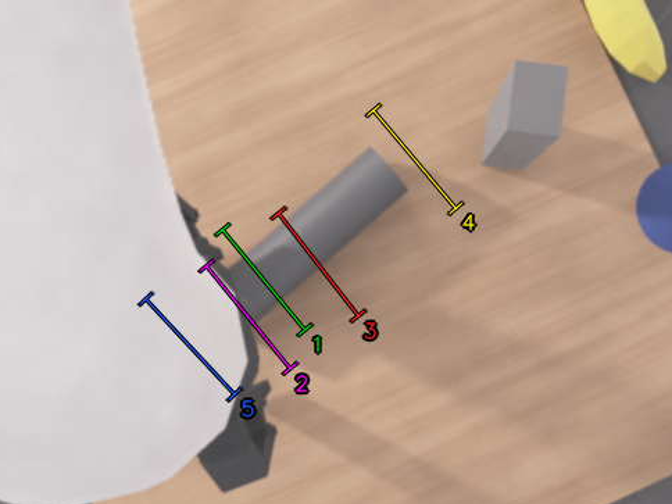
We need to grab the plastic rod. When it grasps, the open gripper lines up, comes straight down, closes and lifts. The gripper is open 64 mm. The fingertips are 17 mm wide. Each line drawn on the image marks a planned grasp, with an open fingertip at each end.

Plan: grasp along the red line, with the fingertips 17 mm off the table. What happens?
It's held firmly, and lifts cleanly.
